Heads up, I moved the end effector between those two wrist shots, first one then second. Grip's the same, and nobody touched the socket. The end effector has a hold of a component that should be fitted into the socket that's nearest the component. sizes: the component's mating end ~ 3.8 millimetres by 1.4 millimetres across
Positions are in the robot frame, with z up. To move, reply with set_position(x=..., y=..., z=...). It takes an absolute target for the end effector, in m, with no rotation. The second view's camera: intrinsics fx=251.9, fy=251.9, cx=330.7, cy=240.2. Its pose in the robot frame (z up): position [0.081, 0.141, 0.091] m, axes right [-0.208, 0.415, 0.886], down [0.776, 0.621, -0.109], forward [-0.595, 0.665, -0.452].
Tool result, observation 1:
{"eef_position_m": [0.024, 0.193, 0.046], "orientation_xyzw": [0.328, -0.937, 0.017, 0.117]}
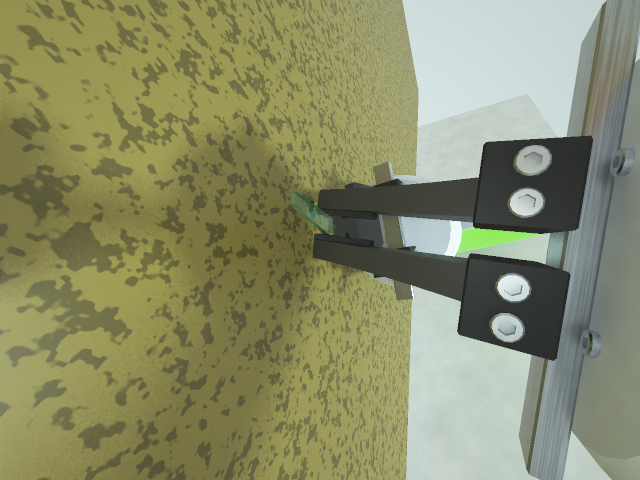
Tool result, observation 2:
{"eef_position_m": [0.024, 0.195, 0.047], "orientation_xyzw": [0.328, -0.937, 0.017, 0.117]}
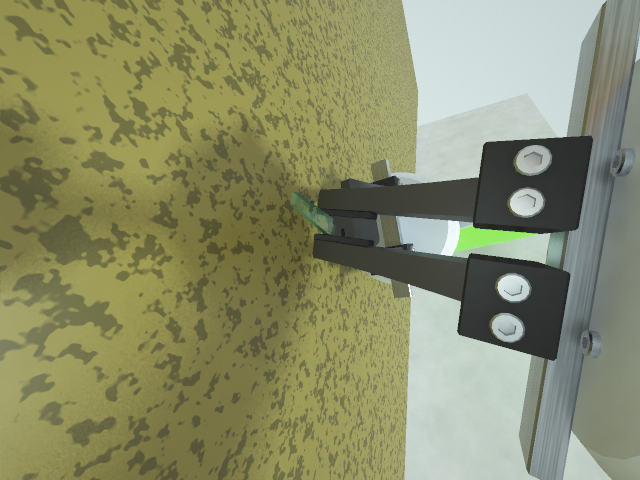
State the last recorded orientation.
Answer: [0.328, -0.937, 0.017, 0.117]

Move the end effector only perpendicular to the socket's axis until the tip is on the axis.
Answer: set_position(x=0.025, y=0.196, z=0.045)

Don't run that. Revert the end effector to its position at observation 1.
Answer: set_position(x=0.024, y=0.193, z=0.046)
